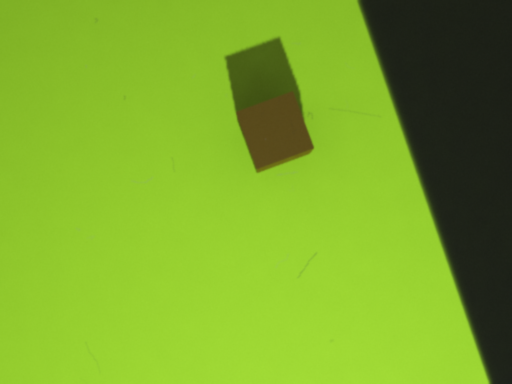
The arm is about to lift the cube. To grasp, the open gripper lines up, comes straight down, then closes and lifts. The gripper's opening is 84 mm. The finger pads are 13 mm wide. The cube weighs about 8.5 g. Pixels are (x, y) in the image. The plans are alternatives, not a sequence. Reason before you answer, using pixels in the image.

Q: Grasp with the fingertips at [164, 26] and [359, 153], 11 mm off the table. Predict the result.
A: Way in: clear.
The fingers overlap it by 10 mm from their tips.
They meet a corner or a slope.
That's too steep for friction to hold.
Answer: It slips out as the fingers close.

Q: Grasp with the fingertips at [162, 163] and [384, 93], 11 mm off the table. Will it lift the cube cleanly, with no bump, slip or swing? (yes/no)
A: Way in: clear.
The fingers overlap it by 11 mm from their tips.
Width at the pads: 21 mm
Once gripped, the pads press on it head-on.
Weight: about 8.5 g
Center of mass: [274, 133], 2 mm horizontally from the middle of where it's gripped
The pads can hold that.
Answer: yes

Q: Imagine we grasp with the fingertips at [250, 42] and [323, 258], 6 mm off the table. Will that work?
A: Way in: clear.
The fingers overlap it by 15 mm from their tips.
Width at the pads: 20 mm
Once gripped, the pads press on it head-on.
Weight: about 8.5 g
Center of mass: [274, 133], 3 mm horizontally from the middle of where it's gripped
The pads can hold that.
Answer: Yes.

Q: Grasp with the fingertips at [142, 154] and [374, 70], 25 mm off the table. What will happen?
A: Way in: clear.
Between the pads: nothing. They close 4 mm short of it.
Answer: The fingers miss it, and close on air.

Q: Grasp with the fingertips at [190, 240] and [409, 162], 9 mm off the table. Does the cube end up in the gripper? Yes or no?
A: Way in: clear.
Between the pads: nothing. They close 9 mm to the side of it.
Answer: No
